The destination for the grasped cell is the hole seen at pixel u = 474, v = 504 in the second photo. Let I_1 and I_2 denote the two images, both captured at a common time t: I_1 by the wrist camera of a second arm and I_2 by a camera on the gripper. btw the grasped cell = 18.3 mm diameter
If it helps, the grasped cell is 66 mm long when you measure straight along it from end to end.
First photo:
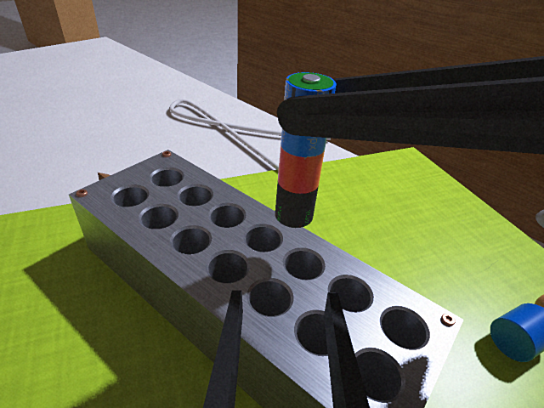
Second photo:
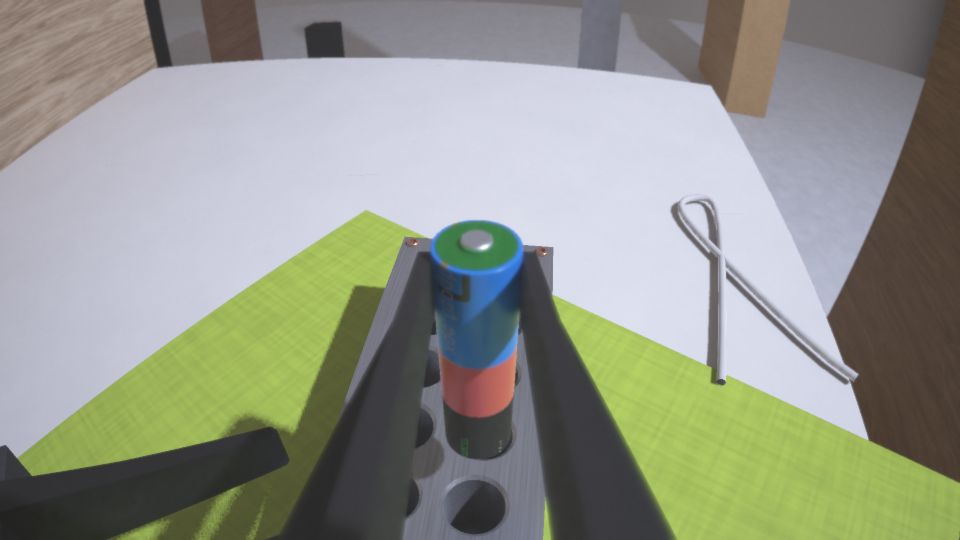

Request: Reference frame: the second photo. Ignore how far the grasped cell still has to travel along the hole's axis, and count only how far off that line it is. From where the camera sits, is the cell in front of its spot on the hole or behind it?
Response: behind

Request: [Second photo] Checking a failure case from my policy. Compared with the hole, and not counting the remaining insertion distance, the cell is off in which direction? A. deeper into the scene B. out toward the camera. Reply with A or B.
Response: A

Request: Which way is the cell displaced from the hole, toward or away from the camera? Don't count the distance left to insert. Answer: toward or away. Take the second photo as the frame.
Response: away

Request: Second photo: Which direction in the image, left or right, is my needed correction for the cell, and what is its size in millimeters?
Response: Left, 1.1 mm

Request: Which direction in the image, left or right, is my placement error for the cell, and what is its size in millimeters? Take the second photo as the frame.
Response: Right, 1.1 mm

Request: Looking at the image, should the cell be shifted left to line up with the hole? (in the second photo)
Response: Yes
